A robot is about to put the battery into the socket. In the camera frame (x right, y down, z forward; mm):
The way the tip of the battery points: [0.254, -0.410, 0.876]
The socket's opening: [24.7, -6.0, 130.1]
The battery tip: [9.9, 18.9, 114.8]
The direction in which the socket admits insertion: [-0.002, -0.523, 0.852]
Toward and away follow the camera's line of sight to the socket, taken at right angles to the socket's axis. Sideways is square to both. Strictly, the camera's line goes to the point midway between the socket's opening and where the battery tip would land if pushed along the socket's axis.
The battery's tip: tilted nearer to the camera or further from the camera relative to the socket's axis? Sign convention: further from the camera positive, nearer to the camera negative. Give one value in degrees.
10
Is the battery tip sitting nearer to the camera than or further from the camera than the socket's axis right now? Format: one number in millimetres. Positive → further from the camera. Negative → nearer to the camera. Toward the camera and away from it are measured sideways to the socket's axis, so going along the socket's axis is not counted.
9
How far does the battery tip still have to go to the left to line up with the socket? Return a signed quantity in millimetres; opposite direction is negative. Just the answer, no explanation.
-18
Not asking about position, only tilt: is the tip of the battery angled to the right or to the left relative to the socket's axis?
right
